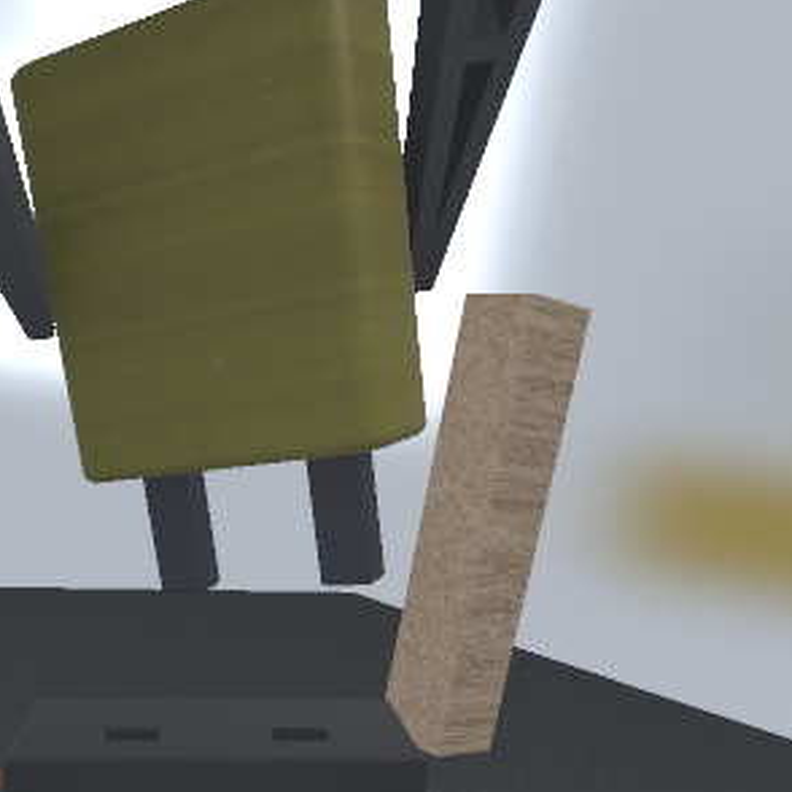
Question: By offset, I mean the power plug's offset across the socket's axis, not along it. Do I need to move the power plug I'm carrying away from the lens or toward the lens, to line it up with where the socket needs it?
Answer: I need to move it away from the lens.
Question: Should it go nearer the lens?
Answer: No
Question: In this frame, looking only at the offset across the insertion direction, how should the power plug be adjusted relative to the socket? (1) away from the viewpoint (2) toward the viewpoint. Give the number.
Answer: 1
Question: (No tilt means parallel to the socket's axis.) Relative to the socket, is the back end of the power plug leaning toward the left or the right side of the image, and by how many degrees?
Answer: Toward the left side, 9 degrees
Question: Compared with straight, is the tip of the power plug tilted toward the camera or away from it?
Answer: The tip is tilted 2° away from the camera.
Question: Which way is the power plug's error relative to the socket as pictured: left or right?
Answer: Right
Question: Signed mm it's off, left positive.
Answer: -6.5 mm
